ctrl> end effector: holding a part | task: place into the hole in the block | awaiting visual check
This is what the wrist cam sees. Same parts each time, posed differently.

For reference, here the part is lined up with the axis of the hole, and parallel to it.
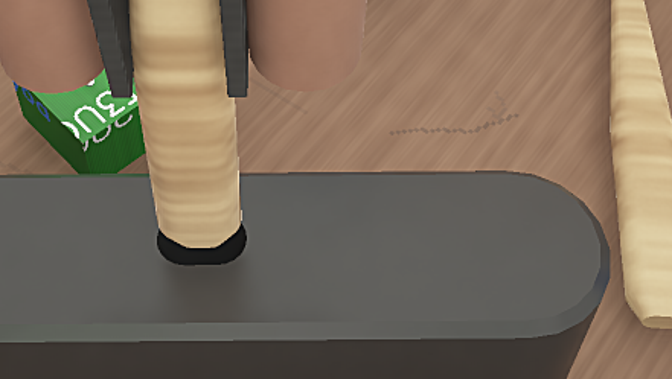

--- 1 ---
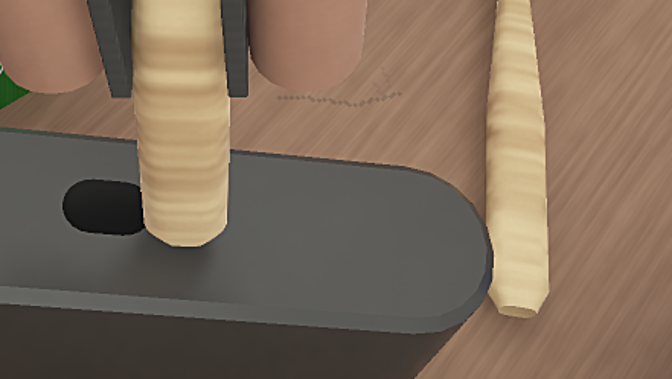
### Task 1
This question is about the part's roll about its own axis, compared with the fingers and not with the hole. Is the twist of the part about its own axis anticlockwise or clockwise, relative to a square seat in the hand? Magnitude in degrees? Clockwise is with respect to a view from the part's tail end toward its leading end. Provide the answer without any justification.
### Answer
0°
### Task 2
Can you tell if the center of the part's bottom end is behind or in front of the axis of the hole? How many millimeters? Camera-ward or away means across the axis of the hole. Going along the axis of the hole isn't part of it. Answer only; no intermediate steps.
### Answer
1.6 mm in front
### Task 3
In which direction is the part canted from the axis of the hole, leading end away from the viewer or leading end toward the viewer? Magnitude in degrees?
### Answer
4° toward
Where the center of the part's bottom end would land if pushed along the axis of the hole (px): [185, 236]
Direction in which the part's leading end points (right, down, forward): [-0.05, 0.59, 0.81]

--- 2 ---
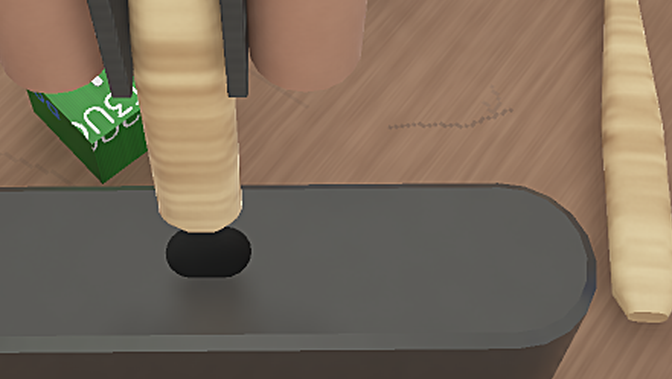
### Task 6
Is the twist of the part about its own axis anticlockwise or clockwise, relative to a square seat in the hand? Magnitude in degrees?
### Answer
0°
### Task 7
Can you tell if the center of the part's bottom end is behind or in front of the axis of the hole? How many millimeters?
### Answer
0.3 mm behind
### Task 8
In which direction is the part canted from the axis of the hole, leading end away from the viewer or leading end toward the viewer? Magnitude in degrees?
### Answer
0°
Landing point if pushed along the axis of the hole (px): [206, 250]
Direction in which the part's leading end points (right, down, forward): [0.01, 0.54, 0.84]

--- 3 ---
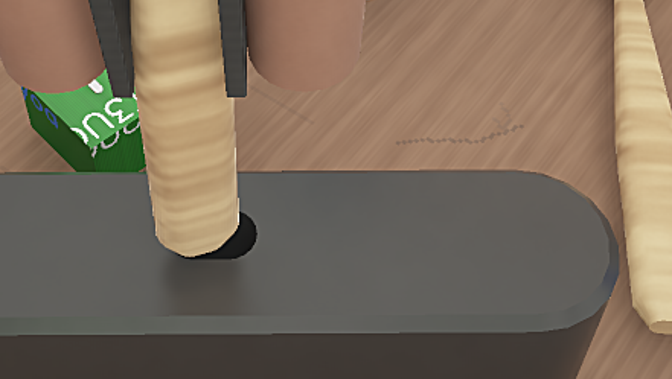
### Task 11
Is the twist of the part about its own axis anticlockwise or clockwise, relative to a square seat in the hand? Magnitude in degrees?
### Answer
17° anticlockwise
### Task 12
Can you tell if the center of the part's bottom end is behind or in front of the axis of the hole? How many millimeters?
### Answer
1.7 mm in front
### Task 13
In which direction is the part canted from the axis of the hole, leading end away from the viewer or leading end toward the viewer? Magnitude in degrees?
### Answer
1° away
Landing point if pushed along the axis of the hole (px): [199, 246]
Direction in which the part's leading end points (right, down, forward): [0.00, 0.62, 0.79]

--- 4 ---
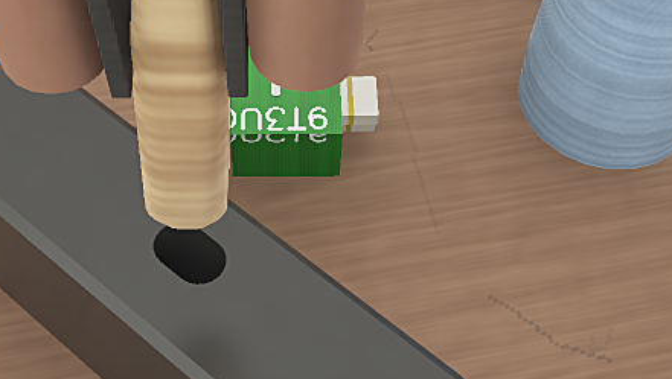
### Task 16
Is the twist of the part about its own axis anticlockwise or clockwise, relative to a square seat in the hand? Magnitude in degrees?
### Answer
0°
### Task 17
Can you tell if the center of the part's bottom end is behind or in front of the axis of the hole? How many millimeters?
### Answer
5.5 mm in front
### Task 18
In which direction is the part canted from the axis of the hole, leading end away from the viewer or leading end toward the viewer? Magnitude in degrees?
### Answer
5° away
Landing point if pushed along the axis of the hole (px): [195, 285]
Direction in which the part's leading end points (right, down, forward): [-0.04, 0.53, 0.85]

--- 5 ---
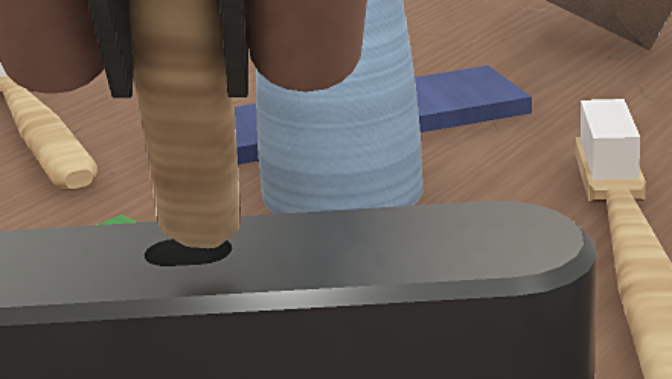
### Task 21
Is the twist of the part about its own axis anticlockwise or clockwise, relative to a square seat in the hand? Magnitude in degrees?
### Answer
6° clockwise
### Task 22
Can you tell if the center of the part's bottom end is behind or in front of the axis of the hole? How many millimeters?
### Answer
3.2 mm in front
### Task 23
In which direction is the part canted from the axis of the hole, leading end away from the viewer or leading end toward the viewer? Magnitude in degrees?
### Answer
33° away
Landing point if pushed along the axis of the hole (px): [204, 260]
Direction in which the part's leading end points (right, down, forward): [0.00, 0.60, 0.80]

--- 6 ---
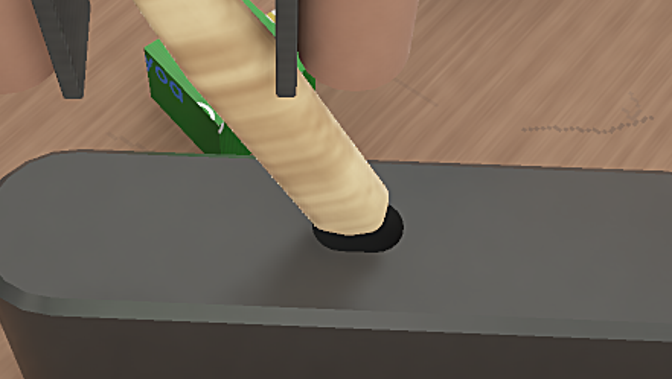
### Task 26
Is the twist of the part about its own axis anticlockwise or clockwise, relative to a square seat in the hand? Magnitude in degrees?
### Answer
6° clockwise
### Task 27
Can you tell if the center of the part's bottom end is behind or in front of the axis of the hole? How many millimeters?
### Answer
0.0 mm
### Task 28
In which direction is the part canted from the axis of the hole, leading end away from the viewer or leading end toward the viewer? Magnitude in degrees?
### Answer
3° away
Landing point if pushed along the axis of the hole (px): [360, 225]
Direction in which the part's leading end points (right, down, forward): [0.43, 0.54, 0.73]

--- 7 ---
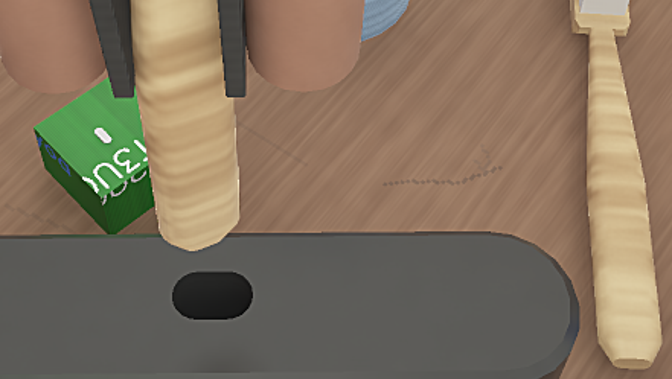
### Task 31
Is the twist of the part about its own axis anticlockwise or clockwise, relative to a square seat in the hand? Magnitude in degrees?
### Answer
23° anticlockwise
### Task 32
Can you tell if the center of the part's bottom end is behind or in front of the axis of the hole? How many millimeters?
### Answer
2.4 mm in front
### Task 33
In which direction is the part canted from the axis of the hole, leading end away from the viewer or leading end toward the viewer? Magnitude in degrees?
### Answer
0°
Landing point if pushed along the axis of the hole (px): [209, 310]
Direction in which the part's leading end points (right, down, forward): [0.00, 0.60, 0.80]
